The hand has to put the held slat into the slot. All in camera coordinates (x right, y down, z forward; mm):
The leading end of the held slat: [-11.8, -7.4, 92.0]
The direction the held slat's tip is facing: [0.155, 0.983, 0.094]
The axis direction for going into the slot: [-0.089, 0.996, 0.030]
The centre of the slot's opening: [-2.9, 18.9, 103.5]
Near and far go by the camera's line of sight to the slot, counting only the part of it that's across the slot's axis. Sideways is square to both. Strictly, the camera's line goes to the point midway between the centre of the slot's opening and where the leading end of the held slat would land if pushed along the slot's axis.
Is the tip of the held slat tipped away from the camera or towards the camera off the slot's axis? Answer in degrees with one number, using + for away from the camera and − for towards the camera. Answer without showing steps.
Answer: 3
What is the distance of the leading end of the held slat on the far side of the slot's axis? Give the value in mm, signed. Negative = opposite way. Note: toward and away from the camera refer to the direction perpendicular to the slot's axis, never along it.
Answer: -10.0
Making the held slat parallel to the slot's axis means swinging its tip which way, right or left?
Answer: left
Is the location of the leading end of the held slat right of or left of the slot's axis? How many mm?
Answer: left, 11.9 mm
